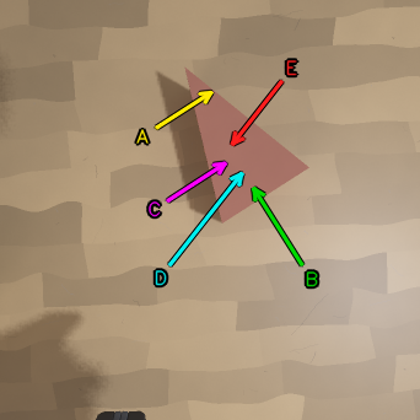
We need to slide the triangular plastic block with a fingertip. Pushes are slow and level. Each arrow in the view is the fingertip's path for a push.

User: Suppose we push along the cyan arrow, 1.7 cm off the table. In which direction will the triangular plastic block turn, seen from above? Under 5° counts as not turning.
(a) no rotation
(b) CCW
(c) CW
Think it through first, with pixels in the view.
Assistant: The push goes from (170, 264) to (241, 174).
In the view, it goes mostly up.
The center of mass is at (237, 158).
The push's line passes right of the center of mass.
Pushing up, right of the center of mass, turns it counterclockwise.
Answer: b
